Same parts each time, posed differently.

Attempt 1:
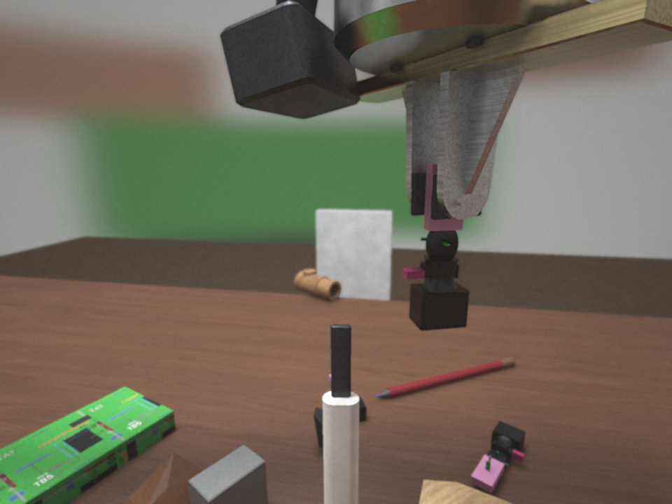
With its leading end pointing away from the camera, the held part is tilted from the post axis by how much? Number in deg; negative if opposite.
0.2
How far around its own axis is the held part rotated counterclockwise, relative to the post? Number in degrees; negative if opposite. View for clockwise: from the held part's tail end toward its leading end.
11.9
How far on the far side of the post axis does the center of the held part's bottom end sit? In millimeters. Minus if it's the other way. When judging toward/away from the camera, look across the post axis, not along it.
5.1
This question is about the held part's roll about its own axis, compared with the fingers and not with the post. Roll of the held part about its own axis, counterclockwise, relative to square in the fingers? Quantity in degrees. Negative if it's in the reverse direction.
-18.1
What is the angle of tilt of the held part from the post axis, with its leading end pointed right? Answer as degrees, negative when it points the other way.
-0.1
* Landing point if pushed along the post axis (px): [436, 324]

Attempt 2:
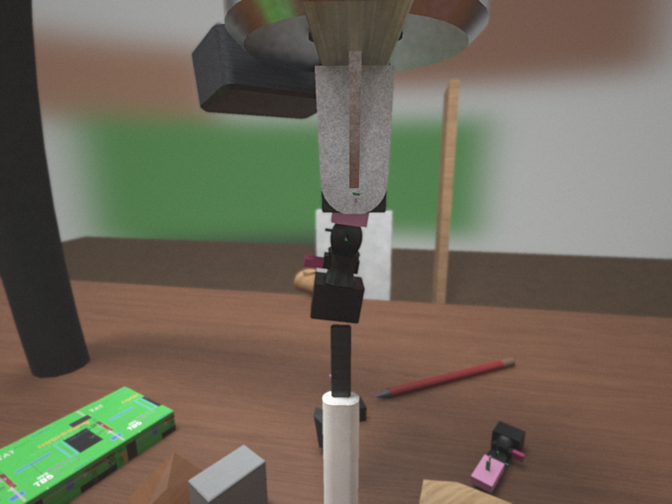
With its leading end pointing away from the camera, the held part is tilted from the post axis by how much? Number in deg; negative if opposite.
4.5
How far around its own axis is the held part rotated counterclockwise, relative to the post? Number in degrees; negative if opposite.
4.7
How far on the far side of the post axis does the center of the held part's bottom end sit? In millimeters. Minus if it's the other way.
2.3
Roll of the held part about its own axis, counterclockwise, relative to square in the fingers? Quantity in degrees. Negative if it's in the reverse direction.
5.1
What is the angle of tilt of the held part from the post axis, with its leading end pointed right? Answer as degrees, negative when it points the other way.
-8.6
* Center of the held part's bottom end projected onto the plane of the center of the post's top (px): [334, 322]

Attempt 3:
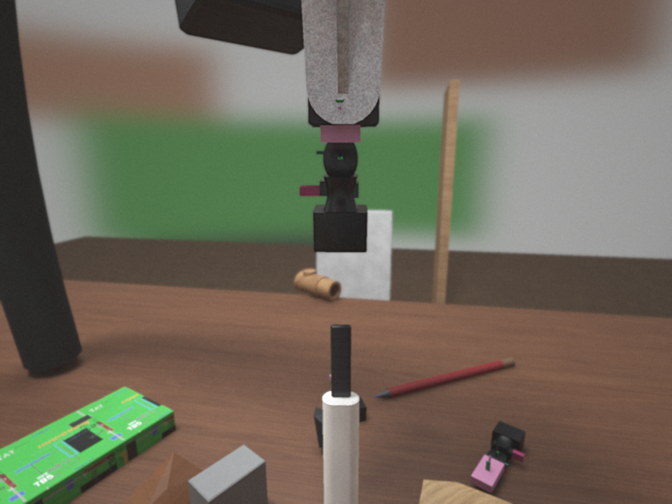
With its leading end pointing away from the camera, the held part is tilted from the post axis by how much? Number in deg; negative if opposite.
5.9
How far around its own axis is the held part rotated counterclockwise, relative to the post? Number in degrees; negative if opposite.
0.0
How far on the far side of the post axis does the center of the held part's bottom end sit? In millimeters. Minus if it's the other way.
-1.9
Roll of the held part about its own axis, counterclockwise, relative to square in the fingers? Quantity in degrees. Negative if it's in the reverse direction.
0.0
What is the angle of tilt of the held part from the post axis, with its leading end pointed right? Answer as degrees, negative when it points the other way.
0.0
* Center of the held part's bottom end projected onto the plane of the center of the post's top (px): [340, 327]

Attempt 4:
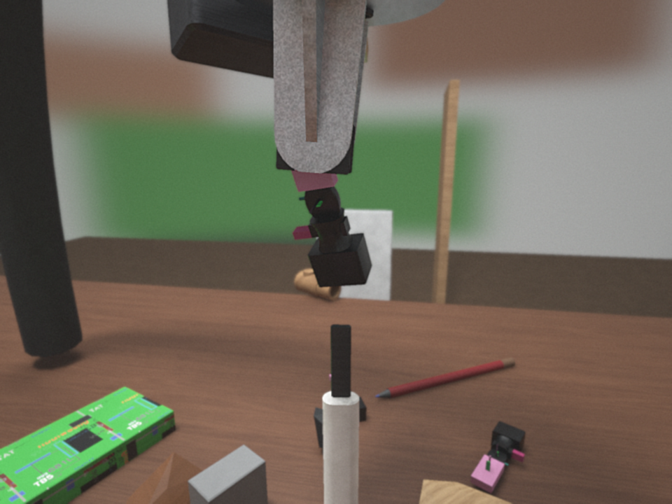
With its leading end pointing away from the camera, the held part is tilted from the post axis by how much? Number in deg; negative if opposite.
16.2
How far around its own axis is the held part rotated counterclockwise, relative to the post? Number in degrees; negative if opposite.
-15.5
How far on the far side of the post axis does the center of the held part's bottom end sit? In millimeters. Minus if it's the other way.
0.1
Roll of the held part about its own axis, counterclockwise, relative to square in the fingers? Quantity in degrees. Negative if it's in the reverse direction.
-13.6
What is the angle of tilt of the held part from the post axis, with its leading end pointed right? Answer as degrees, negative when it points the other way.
14.6
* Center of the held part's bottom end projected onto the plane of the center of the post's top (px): [345, 324]

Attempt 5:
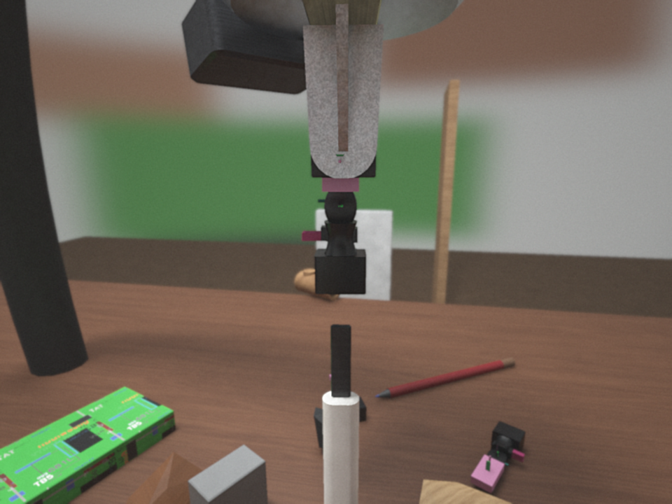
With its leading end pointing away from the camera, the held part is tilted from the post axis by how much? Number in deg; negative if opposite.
0.0
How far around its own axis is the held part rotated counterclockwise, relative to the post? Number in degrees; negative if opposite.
0.0
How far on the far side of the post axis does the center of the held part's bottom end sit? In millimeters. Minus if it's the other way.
0.0
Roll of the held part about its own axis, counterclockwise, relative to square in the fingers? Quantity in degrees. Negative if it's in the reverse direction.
0.0
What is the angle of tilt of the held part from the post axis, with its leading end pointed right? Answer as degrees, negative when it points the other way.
0.0
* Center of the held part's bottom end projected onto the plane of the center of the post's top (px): [340, 324]

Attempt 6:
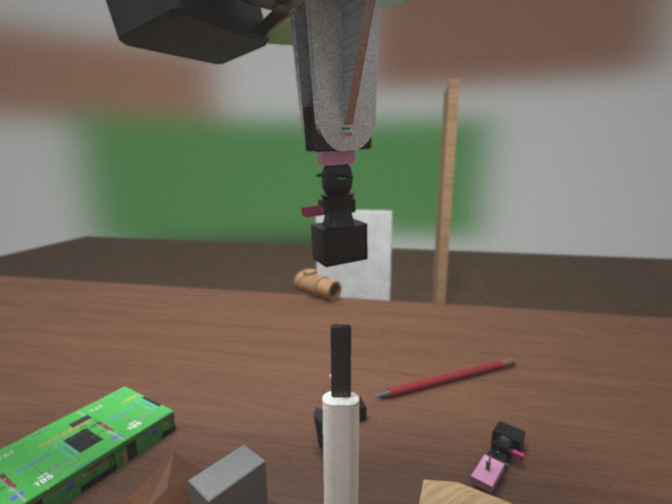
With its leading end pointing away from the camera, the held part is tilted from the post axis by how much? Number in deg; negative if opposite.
3.8
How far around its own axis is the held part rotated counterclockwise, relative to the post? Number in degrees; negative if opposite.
28.5
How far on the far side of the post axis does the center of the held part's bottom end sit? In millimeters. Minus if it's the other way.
8.6
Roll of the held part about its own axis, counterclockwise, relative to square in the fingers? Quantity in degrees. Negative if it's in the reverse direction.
0.0
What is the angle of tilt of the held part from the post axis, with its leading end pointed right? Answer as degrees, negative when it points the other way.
1.9
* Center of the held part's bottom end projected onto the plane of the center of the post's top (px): [340, 315]
